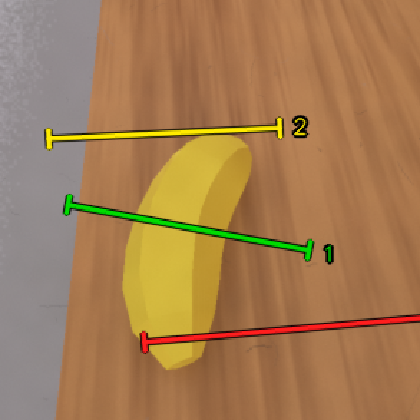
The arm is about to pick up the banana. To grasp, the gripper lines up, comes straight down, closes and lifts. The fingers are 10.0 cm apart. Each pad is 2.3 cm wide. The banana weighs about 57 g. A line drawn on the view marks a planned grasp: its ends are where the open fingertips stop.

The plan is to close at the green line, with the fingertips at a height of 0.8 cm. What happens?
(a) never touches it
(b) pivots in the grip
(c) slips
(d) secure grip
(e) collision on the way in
d
